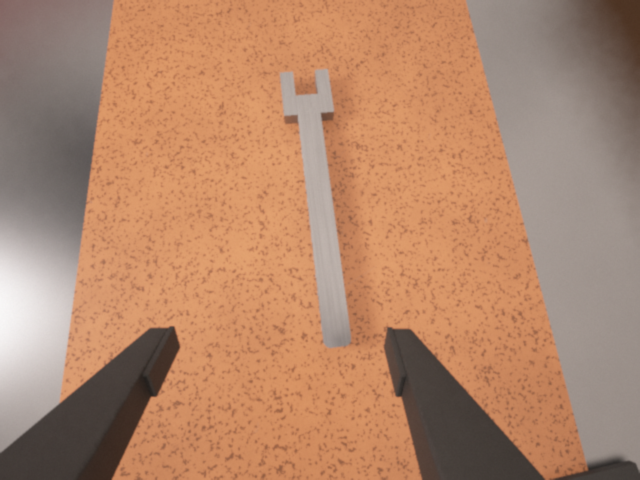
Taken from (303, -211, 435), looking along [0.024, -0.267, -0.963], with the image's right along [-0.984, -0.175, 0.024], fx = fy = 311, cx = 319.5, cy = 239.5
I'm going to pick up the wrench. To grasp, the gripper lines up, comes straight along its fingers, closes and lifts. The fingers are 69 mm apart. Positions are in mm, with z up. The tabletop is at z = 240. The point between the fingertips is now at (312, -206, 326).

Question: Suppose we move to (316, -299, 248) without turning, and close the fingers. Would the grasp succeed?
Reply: Yes

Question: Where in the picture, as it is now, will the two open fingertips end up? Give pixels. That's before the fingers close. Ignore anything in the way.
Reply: (264, 185) and (368, 186)
